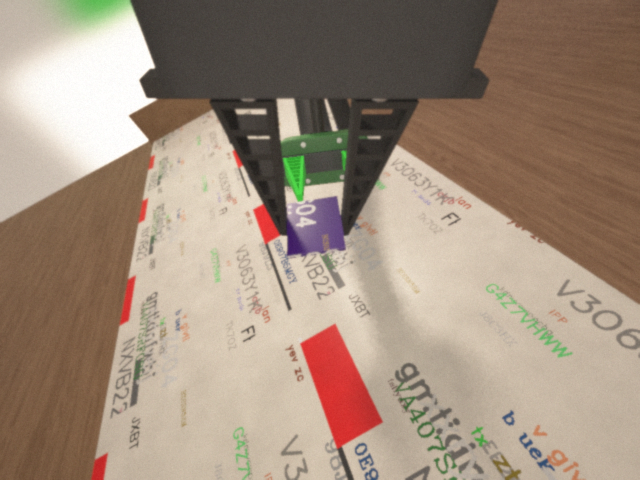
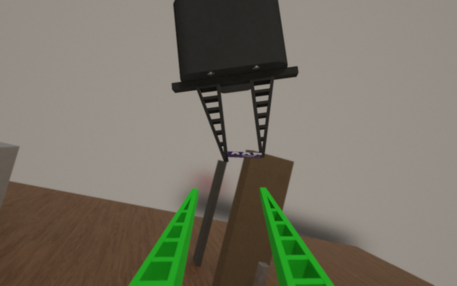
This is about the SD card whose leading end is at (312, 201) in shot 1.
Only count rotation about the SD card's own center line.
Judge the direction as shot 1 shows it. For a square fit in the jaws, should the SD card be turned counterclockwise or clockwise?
clockwise
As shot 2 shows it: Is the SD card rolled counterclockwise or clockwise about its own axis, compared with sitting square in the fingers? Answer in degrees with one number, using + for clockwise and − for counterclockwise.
+9.3
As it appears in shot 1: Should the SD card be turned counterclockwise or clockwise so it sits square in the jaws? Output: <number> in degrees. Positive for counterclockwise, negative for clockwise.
-9.3
